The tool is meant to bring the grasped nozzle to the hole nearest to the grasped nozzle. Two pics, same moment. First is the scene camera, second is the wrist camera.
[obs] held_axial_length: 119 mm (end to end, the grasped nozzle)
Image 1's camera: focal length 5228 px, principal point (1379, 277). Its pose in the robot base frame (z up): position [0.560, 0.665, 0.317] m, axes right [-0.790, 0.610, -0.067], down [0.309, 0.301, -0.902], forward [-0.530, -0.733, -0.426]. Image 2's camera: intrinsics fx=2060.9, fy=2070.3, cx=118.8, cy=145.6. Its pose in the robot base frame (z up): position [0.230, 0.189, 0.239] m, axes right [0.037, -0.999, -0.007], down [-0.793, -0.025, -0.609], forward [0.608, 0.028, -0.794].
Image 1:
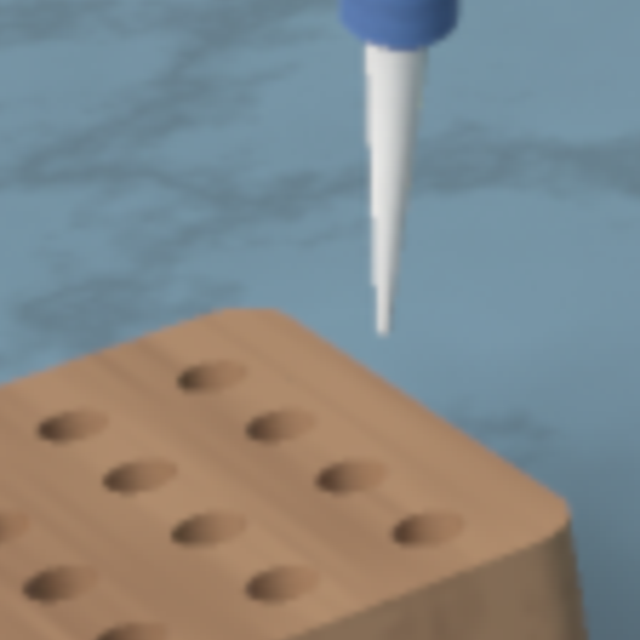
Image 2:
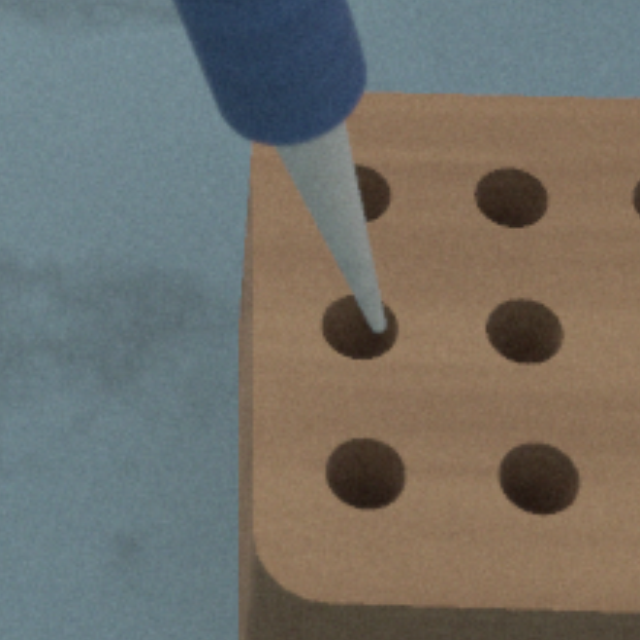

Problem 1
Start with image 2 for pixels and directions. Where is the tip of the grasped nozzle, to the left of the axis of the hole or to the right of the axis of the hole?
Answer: left
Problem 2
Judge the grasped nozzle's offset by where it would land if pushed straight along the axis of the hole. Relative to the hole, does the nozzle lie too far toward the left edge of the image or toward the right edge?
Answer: It lies too far toward the left edge.
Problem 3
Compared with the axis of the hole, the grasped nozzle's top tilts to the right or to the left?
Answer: left
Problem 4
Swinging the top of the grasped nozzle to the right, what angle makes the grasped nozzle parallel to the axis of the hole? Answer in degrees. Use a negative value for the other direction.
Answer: 14
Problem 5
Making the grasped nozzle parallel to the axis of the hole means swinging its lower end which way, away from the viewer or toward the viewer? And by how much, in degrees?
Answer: 7 degrees toward
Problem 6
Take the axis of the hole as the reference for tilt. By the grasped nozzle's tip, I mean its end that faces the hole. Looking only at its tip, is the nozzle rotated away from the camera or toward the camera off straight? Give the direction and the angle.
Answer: Away from the camera, 7°
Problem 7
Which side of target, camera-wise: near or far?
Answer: Far.
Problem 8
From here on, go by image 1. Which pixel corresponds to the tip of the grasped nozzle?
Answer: (384, 330)
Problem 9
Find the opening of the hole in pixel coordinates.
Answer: (428, 529)
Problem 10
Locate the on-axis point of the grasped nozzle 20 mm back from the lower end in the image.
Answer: (391, 183)
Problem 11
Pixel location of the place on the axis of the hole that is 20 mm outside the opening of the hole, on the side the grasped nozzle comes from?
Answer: (402, 373)
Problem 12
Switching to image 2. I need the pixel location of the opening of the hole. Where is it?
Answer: (365, 473)
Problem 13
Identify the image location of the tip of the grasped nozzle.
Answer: (378, 325)
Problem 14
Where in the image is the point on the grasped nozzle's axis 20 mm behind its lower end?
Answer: (340, 219)
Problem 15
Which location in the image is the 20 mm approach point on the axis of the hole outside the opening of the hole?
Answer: (383, 375)
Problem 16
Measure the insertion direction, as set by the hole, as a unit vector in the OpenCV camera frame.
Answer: [0.01, 0.61, 0.79]
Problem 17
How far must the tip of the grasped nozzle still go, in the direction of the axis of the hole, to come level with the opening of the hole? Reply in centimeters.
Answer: 2.64 cm
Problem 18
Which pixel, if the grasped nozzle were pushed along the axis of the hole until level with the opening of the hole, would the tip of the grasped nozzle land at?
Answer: (355, 458)
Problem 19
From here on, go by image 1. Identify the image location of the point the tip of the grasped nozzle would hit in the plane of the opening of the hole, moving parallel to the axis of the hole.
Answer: (418, 537)
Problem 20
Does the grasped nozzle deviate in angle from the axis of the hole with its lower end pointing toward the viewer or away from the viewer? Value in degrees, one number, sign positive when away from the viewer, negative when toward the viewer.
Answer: 12
